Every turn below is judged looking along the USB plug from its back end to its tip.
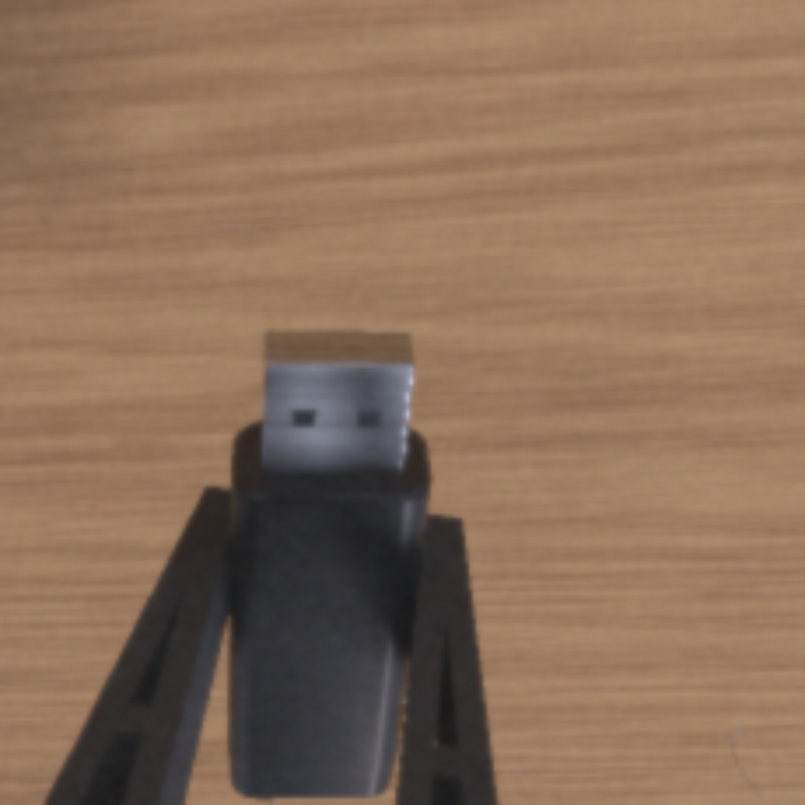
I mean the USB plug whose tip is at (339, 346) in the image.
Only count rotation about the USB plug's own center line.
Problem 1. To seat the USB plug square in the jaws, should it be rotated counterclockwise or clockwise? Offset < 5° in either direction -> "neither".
counterclockwise

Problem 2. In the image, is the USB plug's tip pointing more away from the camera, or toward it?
toward
